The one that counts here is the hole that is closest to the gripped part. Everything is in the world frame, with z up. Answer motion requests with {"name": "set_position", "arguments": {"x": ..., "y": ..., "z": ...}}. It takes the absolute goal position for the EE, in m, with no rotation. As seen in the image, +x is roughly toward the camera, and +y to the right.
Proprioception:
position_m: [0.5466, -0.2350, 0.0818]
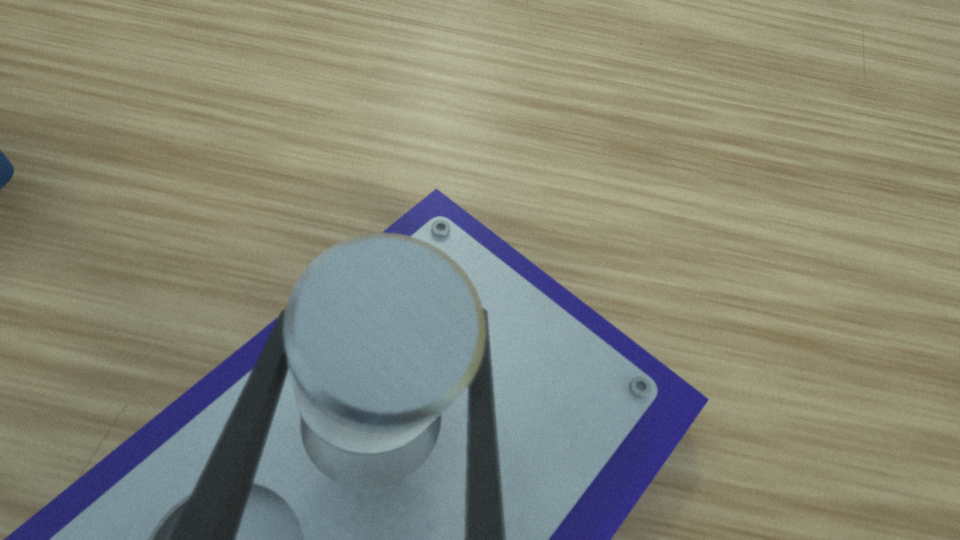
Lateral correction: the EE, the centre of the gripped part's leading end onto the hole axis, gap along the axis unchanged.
{"name": "set_position", "arguments": {"x": 0.5482, "y": -0.2354, "z": 0.0818}}

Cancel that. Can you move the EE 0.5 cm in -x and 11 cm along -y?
{"name": "set_position", "arguments": {"x": 0.5416, "y": -0.3450, "z": 0.0818}}
